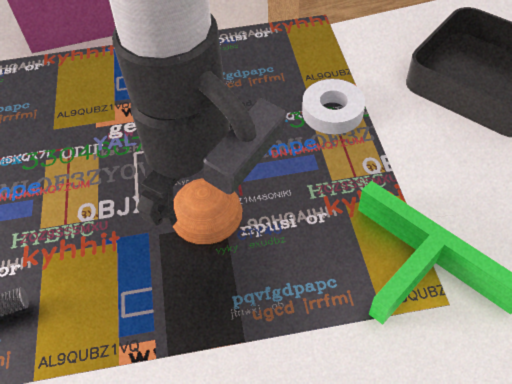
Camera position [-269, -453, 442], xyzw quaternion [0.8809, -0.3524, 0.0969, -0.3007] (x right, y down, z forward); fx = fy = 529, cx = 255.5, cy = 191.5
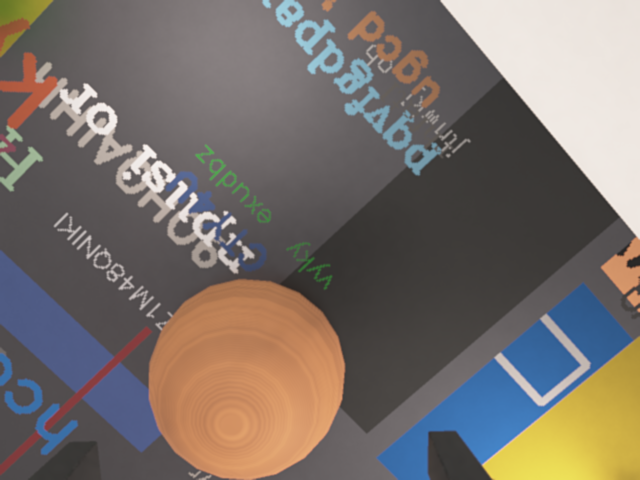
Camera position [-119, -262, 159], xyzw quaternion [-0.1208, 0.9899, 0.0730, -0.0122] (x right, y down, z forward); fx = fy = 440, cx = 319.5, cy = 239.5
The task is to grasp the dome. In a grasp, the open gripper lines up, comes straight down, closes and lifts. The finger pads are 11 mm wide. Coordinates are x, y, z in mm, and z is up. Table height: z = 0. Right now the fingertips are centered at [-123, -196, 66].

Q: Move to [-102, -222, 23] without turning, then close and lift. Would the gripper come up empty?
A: Yes

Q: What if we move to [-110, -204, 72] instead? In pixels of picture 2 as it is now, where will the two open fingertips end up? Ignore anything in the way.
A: [35, 435] and [389, 424]

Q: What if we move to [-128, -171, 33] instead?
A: [154, 468] and [395, 461]
